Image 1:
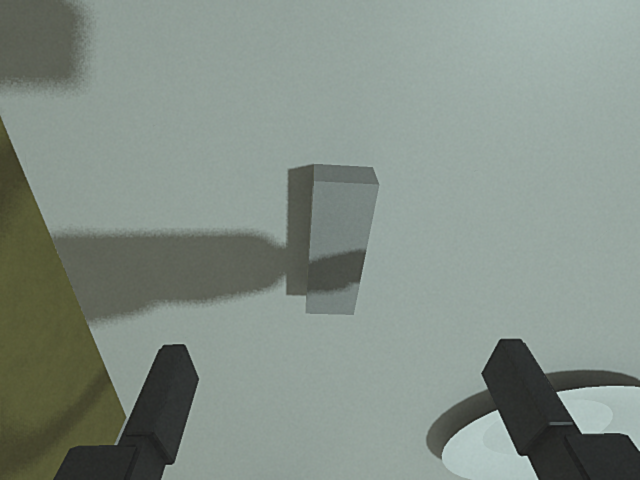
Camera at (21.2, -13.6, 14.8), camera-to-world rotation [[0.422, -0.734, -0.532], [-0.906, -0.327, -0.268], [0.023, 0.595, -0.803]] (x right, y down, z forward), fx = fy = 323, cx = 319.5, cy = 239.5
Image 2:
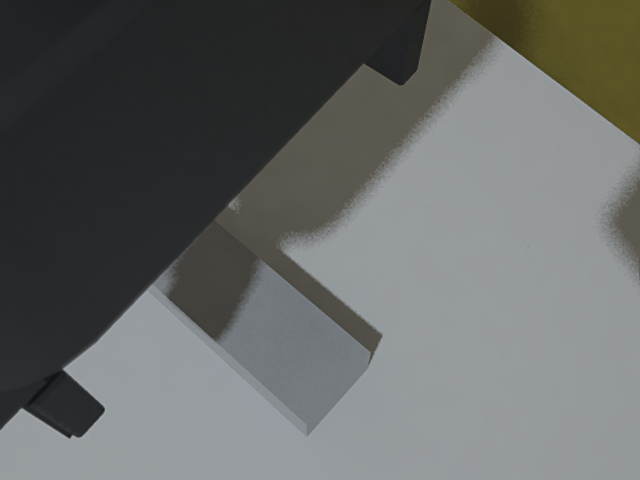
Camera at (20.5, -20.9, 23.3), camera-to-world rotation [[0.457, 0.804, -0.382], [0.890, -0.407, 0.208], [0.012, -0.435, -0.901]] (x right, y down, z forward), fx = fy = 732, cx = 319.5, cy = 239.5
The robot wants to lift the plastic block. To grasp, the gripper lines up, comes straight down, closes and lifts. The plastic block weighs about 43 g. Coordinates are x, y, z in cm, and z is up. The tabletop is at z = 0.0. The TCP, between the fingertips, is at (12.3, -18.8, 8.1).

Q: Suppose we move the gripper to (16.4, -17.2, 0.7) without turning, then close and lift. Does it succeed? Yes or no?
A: Yes

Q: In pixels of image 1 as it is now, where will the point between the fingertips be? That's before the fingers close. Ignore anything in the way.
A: (340, 159)

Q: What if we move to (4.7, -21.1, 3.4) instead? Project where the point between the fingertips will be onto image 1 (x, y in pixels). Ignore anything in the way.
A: (314, 365)

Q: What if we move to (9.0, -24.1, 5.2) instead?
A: (398, 366)
